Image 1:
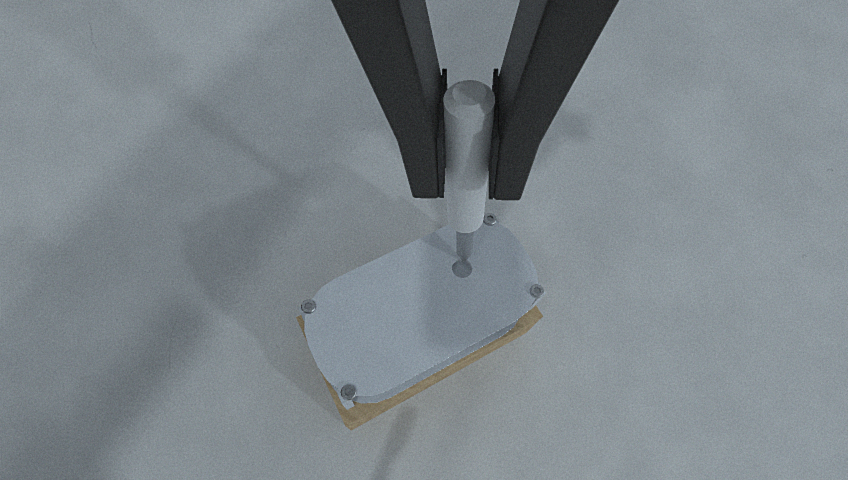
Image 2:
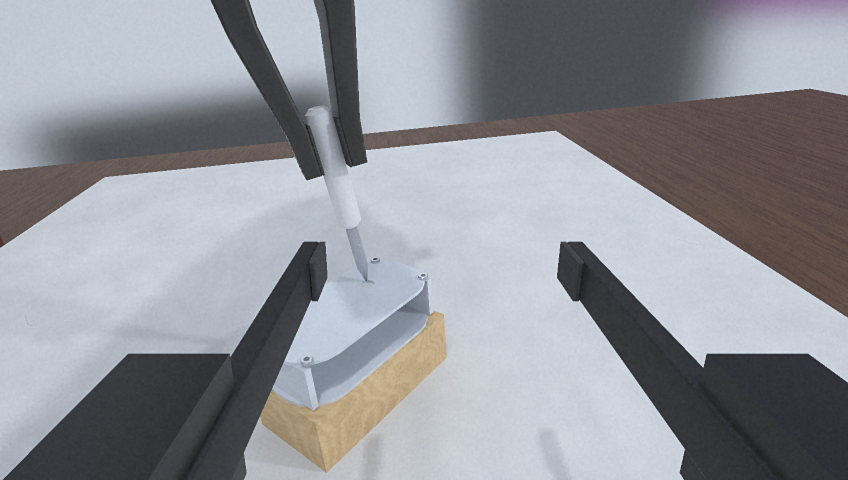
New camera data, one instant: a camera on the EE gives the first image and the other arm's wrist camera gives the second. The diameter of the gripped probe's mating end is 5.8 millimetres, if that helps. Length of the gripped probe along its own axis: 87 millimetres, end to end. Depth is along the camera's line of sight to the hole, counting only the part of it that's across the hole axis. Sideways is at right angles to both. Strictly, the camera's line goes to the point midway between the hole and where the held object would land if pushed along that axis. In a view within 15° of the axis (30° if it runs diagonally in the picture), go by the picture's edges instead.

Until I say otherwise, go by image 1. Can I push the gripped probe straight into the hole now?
Not yet. Swing the gripped probe's top 7° to the right, pivoting on its tip. Move the gripped probe 2.8 mm nearer to the camera. Then guide it straight in.
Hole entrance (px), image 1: (462, 268)
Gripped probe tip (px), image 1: (464, 261)
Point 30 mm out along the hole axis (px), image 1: (474, 233)
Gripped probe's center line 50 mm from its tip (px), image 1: (466, 187)
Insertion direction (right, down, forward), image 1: [-0.06, 0.41, 0.91]
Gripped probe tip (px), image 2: (366, 280)
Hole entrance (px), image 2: (366, 284)
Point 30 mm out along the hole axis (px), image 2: (359, 229)
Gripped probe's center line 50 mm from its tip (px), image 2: (339, 188)
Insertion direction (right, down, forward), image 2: [0.08, 0.90, 0.43]
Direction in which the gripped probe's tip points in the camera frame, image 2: [0.20, 0.88, 0.43]
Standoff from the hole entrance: 0.2 mm
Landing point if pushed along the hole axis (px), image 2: (366, 281)
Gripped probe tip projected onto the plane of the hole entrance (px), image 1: (464, 261)
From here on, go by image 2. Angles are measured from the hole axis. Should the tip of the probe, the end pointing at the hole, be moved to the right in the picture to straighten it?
No
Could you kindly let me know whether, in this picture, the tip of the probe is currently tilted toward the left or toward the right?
The tip is tilted toward the right.
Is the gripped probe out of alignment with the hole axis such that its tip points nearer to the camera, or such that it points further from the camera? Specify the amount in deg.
Nearer, 1°
